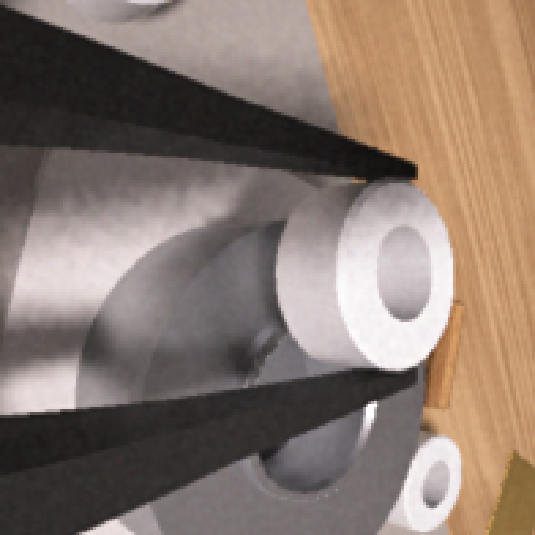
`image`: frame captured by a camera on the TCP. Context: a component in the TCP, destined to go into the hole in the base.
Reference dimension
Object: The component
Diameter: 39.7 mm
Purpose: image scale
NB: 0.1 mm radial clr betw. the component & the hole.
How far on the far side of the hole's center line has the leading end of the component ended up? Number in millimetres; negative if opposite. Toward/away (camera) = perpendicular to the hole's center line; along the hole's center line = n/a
-9.4
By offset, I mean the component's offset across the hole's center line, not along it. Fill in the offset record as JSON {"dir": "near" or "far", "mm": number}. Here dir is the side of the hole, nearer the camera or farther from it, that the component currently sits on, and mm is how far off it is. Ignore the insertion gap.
{"dir": "near", "mm": 9.4}
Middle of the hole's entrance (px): [318, 407]
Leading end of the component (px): [342, 275]
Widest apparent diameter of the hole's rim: 163 px
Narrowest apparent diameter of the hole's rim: 113 px
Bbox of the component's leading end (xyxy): [276, 186, 395, 365]
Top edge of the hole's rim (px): [328, 326]
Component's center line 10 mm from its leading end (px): [377, 274]
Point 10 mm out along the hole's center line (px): [349, 414]
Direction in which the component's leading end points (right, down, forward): [-0.80, 0.04, 0.60]
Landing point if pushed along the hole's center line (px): [307, 274]
